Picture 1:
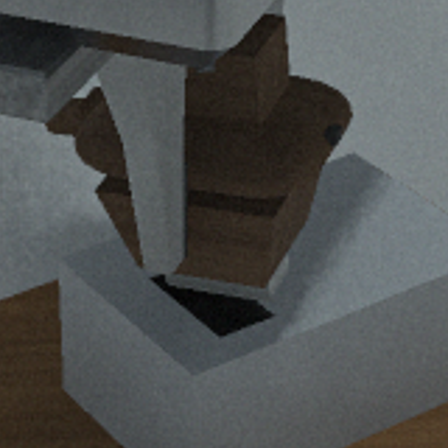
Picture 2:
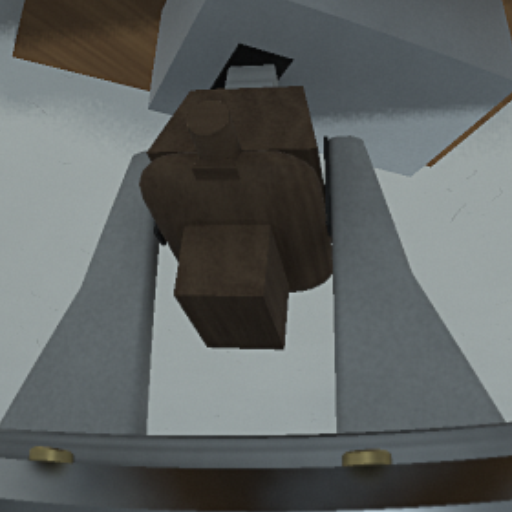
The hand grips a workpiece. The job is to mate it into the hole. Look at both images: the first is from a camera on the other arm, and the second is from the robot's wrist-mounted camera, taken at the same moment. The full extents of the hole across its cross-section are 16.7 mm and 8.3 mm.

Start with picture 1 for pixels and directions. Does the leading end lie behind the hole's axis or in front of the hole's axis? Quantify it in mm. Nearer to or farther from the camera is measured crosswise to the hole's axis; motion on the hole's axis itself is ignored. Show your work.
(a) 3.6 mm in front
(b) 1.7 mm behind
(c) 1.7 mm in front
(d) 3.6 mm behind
Picture 1: leading end at [227, 279], hole at [211, 296]
Picture 2: leading end at [260, 96], hole at [245, 82]
Let g be the gap along the axis, d the offset away from picture 1's camera, and s the offset to the right in picture 1
s ≈ 2.3 mm
In picture 1 it looks 2.5 mm out along the axis: 0.83 g + 0.56 d = 2.5
In picture 2 it looks 2.1 mm out along the axis: 0.79 g - 0.34 d + 0.51 s = 2.1
Solving: g = 1.9 mm, d = 1.7 mm
So: b

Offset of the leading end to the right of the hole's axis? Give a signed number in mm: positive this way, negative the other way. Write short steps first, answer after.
Leading end at [227, 279], hole at [211, 296]
Gap along the axis ≈ 1.9 mm
Pushed straight in, it lands at [227, 290]
Its miss has a component of 16.1 px to the right
Scale that way ≈ 7.09 px/mm
Offset = 16.1 / 7.09 = 2.3 mm
So: +2.3

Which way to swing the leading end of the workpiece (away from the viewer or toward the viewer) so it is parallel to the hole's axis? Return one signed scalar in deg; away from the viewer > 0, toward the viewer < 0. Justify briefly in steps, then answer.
If it were straight, the workpiece would be seen about 56° from end-on
It's seen about 55° from end-on
Its back end leans 56 - 55 = 1° toward the viewer, so its leading end points away from the viewer
So: -1

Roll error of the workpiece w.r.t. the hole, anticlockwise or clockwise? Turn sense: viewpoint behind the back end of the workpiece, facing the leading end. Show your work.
Across its leading end, its midline runs from [178, 271] to [277, 287]
Matched to the hole, that would run from [197, 256] to [258, 303]
So it's rolled about 33° anticlockwise
So: anticlockwise

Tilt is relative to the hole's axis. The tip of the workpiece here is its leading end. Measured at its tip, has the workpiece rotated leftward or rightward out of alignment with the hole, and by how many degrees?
Rightward, 5°

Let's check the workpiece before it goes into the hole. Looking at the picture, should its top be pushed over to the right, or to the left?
Right

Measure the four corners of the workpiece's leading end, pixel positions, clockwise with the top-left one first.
[188, 257], [285, 273], [268, 302], [169, 285]

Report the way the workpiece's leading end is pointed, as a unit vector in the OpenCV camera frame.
[0.12, 0.83, 0.55]

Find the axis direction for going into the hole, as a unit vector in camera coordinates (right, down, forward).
[0.03, 0.85, 0.53]

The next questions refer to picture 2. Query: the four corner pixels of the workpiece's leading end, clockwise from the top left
[230, 66], [274, 64], [287, 124], [247, 125]

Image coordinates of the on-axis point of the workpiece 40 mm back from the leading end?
[232, 324]

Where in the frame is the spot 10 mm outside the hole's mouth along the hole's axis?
[242, 133]

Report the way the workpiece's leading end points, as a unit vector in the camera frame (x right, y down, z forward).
[0.06, -0.83, 0.55]

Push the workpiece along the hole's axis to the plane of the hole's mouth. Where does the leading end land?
[260, 87]

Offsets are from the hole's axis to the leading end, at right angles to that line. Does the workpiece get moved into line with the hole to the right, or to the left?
left

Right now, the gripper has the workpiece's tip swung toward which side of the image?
Right

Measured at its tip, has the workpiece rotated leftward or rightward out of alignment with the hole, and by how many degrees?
Rightward, 4°

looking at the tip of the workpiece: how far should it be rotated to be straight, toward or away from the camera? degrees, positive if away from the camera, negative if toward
-3°

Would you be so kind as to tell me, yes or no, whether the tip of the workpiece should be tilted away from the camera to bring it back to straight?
No
